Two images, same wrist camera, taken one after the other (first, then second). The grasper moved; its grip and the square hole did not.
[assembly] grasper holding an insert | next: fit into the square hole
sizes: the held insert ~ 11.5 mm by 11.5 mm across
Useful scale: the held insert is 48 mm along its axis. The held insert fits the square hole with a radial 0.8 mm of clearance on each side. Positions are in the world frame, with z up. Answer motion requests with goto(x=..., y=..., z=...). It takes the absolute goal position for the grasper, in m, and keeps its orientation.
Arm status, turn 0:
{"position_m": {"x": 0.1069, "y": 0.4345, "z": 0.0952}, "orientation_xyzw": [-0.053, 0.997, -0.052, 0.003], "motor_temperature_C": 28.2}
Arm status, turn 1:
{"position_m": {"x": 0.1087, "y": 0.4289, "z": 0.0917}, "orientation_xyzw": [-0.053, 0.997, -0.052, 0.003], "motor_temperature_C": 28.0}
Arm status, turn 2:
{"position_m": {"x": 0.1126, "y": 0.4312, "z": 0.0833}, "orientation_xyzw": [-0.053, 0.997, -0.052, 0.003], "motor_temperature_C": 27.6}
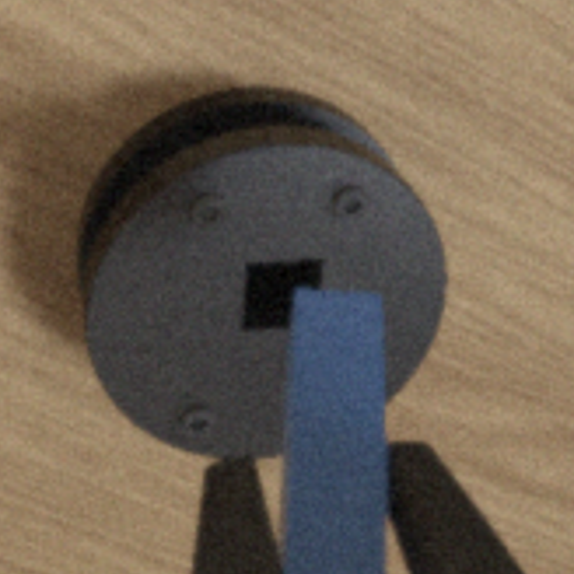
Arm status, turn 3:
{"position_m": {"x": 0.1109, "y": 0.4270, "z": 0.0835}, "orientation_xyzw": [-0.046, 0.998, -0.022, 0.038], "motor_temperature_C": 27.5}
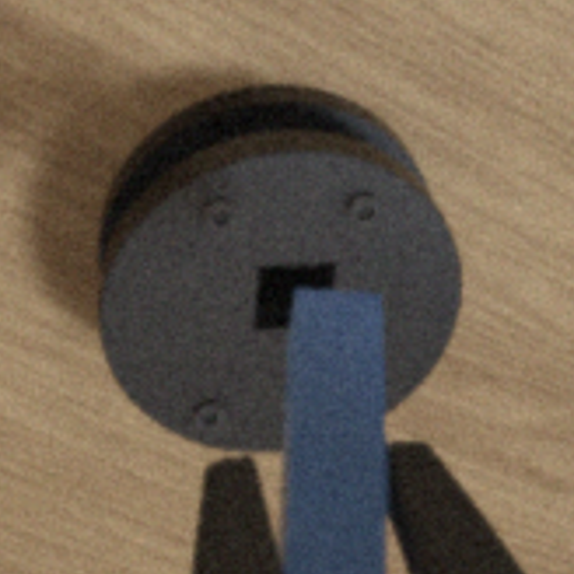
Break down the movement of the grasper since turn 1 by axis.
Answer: {"x": 0.0022, "y": -0.0019, "z": -0.0082}
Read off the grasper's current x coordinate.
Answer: 0.1109 m
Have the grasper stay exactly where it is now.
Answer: goto(x=0.1109, y=0.4270, z=0.0835)
